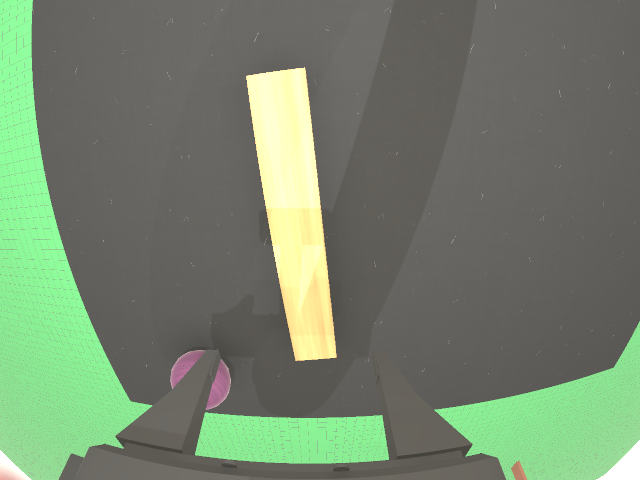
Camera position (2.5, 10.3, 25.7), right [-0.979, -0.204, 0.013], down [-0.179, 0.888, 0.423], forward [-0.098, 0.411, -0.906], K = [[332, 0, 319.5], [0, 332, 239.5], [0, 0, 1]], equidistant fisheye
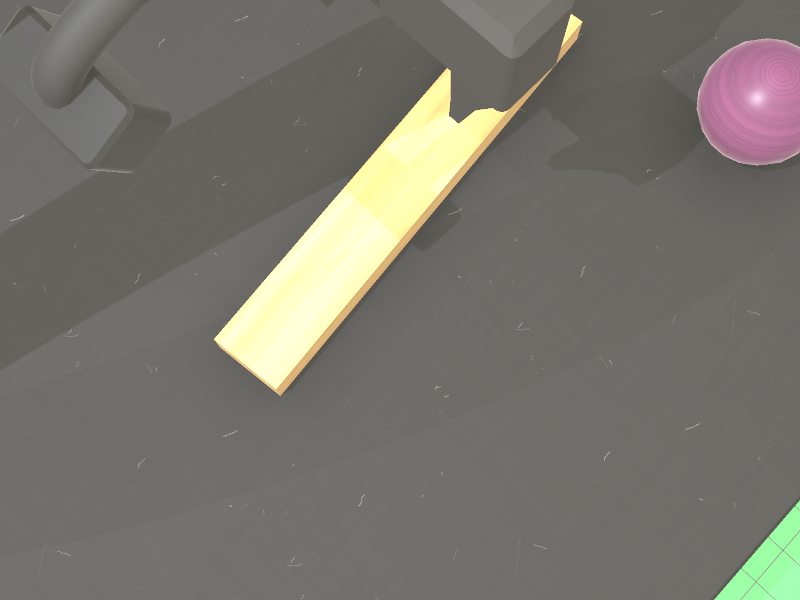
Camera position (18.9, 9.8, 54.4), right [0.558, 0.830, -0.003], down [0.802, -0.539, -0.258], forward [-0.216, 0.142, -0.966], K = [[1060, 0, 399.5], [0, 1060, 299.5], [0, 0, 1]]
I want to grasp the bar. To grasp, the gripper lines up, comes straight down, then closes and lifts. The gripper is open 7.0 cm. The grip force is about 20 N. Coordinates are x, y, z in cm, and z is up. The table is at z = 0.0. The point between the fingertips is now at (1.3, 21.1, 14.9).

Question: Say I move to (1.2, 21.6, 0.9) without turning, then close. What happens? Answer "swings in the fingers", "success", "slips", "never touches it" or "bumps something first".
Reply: success

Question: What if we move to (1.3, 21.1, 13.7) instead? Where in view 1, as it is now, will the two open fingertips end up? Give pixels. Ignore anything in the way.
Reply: (225, 337) and (368, 338)

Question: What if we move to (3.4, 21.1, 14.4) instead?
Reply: (180, 338) and (326, 342)

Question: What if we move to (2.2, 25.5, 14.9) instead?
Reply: (203, 403) and (330, 409)

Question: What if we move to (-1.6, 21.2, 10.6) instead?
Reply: (287, 311) and (408, 309)

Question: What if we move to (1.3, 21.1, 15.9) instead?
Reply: (215, 368) and (374, 370)

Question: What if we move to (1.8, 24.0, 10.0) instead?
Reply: (229, 330) and (340, 331)

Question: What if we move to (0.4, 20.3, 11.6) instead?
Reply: (250, 302) and (382, 301)

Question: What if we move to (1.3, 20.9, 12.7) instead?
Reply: (229, 321) and (366, 321)
